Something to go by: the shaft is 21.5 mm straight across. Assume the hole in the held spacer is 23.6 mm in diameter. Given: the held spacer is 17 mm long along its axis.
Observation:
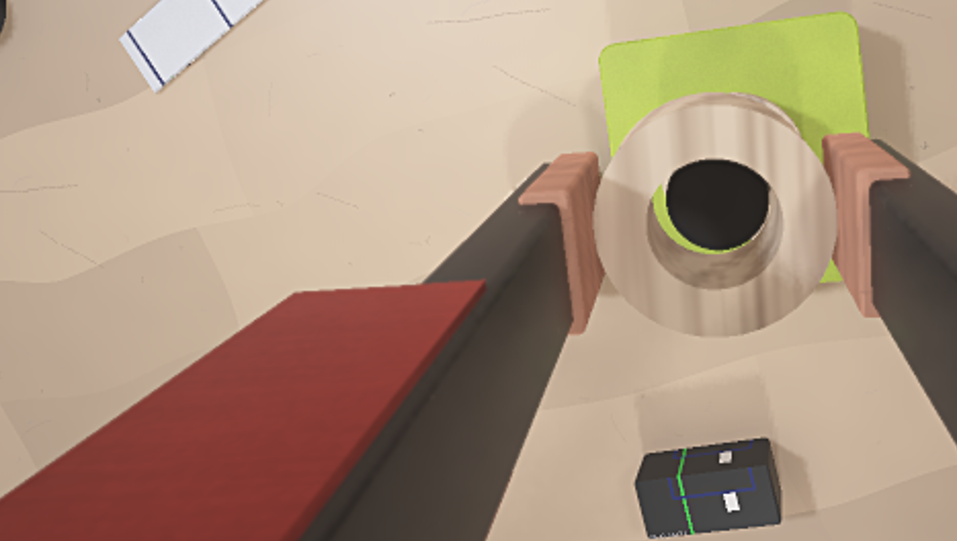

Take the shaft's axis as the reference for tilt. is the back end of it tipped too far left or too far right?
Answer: right
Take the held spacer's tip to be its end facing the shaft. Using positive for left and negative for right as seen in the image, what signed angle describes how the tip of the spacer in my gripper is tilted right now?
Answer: 7°
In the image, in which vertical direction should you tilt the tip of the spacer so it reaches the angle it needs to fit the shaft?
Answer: Down
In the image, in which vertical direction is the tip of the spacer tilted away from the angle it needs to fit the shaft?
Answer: Up
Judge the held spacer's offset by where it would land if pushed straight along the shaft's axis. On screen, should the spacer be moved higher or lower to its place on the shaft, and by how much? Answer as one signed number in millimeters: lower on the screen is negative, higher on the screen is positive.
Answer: -2 mm
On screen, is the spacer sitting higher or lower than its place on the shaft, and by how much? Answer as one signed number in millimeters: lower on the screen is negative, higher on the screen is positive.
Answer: +2 mm
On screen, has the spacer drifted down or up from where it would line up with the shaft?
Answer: Up
